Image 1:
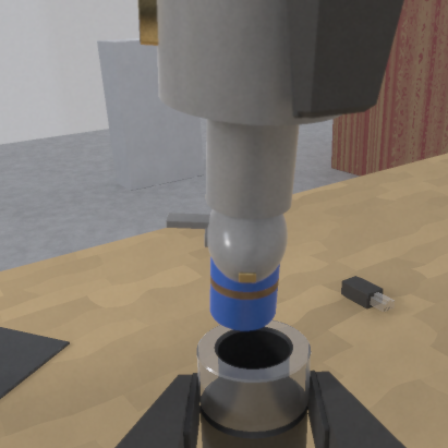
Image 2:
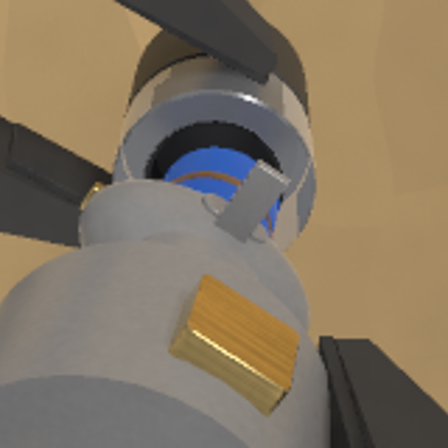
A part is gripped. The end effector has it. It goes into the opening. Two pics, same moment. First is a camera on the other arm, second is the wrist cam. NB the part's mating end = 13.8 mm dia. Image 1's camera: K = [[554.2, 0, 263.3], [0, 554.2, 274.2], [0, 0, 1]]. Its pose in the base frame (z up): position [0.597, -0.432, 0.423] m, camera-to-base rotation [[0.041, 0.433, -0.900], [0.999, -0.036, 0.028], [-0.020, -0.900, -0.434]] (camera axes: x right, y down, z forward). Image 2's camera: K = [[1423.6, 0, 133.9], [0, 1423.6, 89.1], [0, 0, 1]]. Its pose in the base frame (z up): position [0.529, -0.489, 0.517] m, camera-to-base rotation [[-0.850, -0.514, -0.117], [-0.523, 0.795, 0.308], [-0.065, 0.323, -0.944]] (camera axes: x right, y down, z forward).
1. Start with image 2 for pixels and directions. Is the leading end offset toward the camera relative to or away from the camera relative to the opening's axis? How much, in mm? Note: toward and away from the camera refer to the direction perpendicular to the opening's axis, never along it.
toward, 2 mm

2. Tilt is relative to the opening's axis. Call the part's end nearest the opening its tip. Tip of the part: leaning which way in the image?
Right

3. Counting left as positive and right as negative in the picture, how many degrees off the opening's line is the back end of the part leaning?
6°

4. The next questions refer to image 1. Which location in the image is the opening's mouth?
(253, 346)

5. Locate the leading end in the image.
(242, 311)

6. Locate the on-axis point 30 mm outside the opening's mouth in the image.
(253, 216)

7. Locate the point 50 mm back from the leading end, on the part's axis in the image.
(256, 61)

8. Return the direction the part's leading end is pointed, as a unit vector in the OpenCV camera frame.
[-0.06, 0.85, 0.52]

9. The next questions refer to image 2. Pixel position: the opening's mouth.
(213, 186)

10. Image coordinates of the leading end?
(219, 200)

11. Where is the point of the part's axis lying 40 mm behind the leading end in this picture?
(158, 381)

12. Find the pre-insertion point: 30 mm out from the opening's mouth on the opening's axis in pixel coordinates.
(205, 305)

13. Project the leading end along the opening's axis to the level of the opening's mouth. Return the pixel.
(220, 170)

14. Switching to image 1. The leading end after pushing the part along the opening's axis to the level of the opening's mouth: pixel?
(243, 347)

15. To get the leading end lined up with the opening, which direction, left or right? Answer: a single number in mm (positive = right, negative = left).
2

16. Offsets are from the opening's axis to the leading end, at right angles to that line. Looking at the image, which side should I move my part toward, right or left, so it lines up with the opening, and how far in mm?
Right, 2 mm
